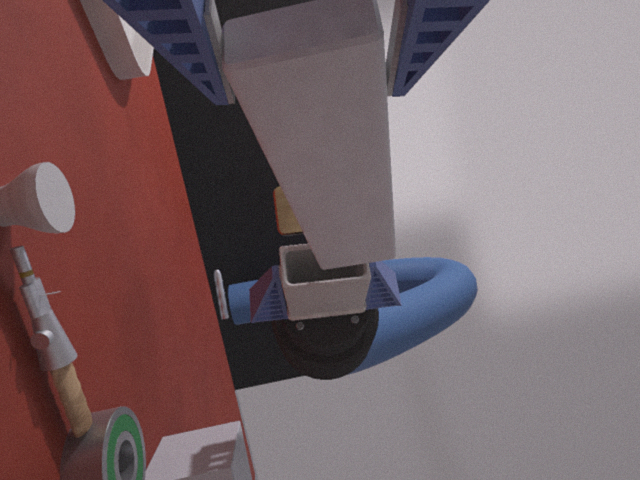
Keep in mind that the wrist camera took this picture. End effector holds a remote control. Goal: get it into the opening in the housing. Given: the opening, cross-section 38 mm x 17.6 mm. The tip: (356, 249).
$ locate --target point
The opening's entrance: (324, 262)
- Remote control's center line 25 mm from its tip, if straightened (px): (359, 226)
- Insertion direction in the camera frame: [0.02, 0.43, 0.90]

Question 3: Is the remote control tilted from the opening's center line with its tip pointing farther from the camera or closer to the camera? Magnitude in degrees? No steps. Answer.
2° farther
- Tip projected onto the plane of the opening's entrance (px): (355, 251)

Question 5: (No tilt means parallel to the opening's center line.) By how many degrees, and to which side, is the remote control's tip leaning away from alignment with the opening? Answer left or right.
9 degrees, right
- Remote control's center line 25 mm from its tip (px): (350, 227)
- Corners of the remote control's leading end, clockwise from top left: (319, 241), (389, 230), (394, 257), (322, 268)
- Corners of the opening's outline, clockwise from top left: (284, 250), (359, 242), (365, 275), (287, 283)

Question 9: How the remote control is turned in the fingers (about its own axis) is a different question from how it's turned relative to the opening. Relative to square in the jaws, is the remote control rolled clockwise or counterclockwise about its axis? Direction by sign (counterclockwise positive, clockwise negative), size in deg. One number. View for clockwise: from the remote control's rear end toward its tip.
+3
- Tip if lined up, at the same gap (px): (324, 260)

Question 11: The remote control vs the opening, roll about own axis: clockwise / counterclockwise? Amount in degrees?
1° clockwise
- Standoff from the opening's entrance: 3.0 mm

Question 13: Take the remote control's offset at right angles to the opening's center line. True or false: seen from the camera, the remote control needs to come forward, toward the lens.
True

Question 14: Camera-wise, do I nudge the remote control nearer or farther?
nearer
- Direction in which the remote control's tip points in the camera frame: [0.17, 0.41, 0.90]
